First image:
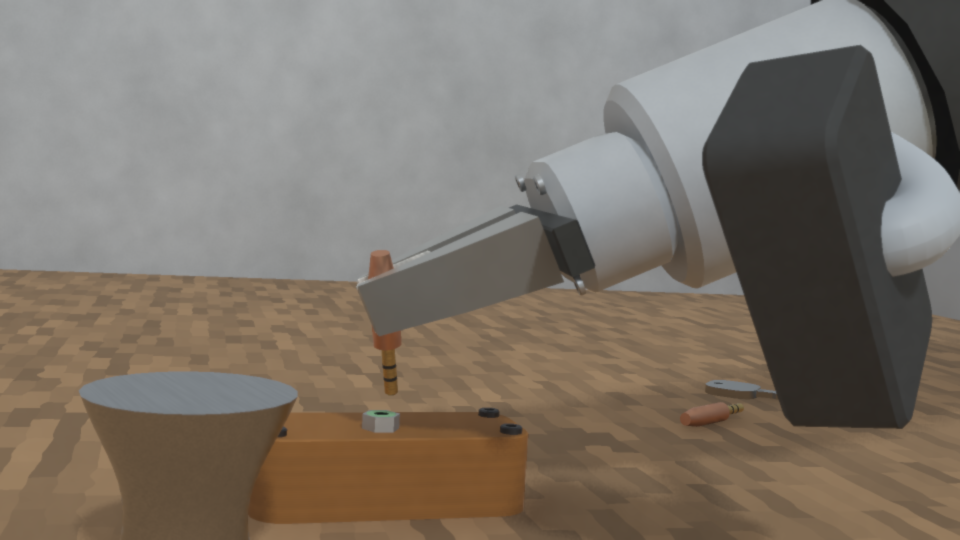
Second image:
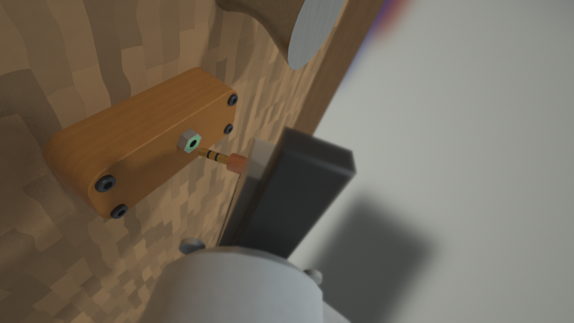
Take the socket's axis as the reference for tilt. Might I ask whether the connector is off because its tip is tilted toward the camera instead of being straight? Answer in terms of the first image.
No
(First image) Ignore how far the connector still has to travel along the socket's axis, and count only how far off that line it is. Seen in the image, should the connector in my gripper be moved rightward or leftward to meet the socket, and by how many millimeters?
Leftward, 2.4 mm
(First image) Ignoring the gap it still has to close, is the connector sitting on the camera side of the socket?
Yes
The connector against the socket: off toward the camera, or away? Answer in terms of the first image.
toward the camera
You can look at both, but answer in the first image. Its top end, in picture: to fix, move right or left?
right
